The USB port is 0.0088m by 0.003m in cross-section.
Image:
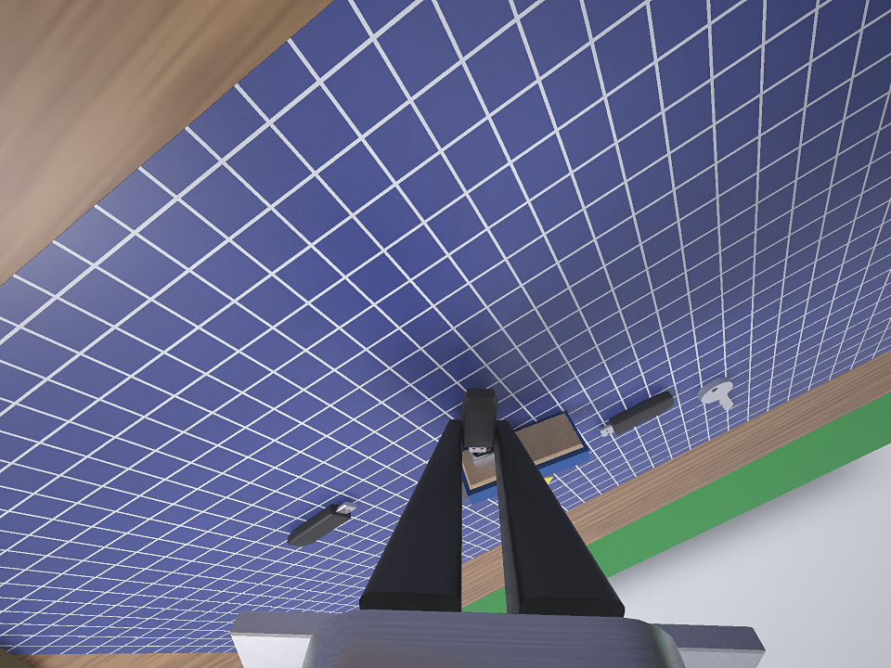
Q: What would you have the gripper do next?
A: Swing the held USB connector's back end 12 degrees left, pivoting on its tip. Twist it 17 degrees counterclockwise, as seen from its back end. Shift the held USB connector 3 mm right. Then slide it straight in.
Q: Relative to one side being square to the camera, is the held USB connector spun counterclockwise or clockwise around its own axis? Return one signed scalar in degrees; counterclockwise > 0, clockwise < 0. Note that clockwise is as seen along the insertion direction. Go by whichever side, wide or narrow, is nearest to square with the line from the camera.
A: +4
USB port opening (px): [483, 450]
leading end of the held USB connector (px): [477, 450]
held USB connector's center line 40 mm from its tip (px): [480, 396]
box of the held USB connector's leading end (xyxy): [468, 447, 486, 452]
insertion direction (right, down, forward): [0.22, 0.65, 0.73]
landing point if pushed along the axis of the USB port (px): [478, 452]
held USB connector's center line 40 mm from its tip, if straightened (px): [460, 403]
